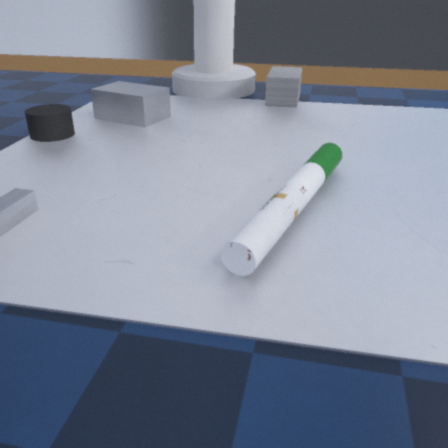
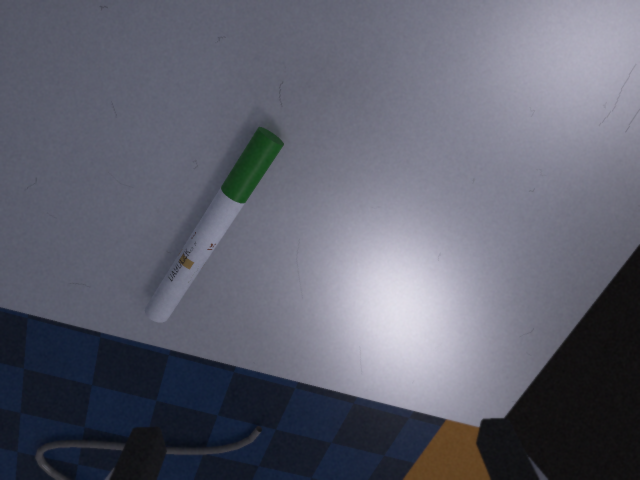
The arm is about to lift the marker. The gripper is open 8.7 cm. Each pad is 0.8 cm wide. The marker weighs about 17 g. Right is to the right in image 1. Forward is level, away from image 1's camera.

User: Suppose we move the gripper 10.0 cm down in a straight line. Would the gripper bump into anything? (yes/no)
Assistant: no
